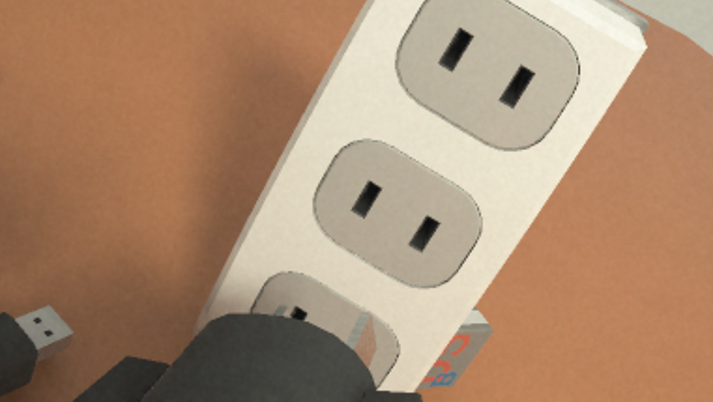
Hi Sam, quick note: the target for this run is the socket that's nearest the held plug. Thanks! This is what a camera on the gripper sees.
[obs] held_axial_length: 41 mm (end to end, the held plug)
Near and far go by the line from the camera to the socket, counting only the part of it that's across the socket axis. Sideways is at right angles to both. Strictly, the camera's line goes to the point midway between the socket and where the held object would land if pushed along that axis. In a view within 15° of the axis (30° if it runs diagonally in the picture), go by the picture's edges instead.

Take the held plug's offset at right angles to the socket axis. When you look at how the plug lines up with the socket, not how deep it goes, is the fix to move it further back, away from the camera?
No
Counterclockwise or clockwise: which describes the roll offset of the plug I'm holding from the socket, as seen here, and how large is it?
Counterclockwise, 33.2°.
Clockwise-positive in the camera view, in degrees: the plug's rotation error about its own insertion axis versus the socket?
-33.2°
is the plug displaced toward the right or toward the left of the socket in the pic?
toward the left
